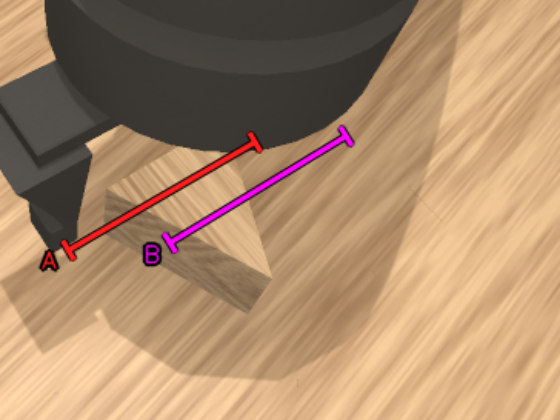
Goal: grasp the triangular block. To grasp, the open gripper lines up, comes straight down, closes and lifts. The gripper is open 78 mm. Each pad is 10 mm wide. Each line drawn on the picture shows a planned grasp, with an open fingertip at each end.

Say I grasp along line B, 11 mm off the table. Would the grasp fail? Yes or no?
Yes
